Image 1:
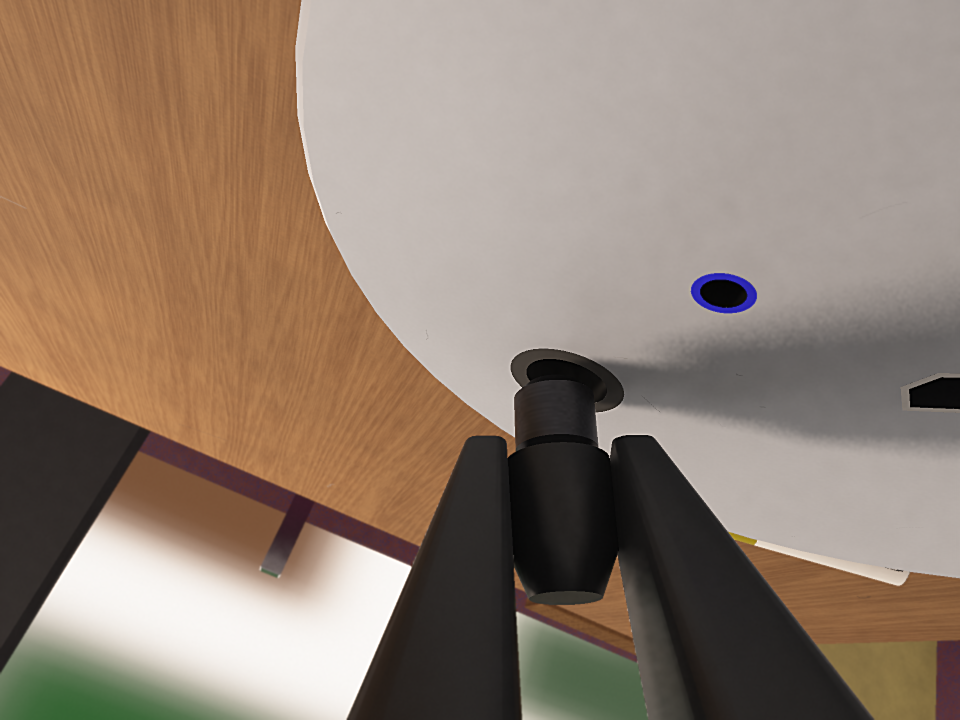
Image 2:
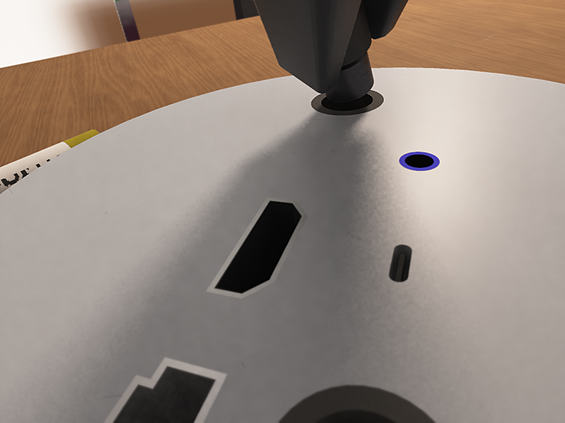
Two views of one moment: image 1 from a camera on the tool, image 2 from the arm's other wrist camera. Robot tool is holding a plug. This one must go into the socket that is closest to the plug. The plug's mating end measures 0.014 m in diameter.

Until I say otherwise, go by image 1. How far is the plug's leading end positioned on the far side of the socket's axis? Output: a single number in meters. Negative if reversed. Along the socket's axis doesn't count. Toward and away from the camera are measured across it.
0.0001

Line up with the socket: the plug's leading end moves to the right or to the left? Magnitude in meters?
0.0019 m right

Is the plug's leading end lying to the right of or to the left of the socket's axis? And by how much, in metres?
0.0019 m left

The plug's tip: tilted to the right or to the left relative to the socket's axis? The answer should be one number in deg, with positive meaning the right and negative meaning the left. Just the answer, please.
-19

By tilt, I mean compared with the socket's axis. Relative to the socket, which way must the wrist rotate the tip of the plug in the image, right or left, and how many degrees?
Right, 19 degrees
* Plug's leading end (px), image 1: [553, 387]
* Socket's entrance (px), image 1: [566, 382]
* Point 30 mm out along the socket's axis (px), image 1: [516, 541]
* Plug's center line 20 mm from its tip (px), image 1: [559, 496]
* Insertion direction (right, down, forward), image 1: [0.32, -0.82, 0.47]
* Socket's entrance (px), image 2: [346, 100]
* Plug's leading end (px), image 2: [351, 92]
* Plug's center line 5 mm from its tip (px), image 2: [346, 78]
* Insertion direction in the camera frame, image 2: [0.11, 0.81, 0.58]
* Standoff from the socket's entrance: 0.0017 m
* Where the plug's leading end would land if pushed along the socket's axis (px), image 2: [351, 98]
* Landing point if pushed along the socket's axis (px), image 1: [555, 379]

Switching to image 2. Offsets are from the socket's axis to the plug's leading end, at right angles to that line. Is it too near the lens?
No

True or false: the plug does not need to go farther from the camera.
True
